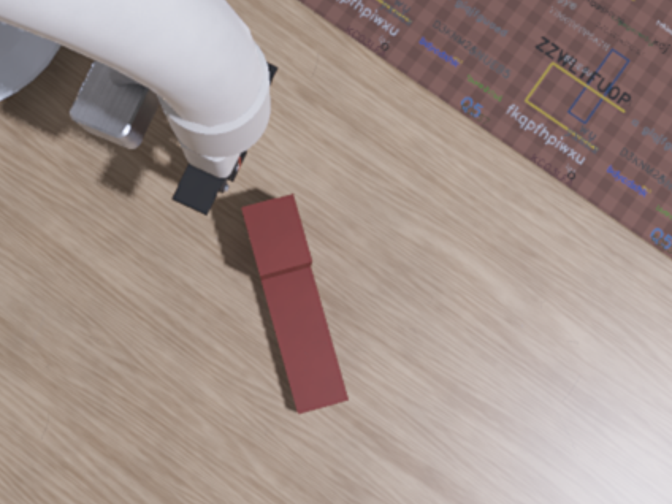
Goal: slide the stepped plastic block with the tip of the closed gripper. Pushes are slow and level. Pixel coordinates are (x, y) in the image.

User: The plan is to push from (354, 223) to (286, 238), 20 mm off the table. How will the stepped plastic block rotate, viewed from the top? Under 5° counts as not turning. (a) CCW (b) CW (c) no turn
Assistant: a
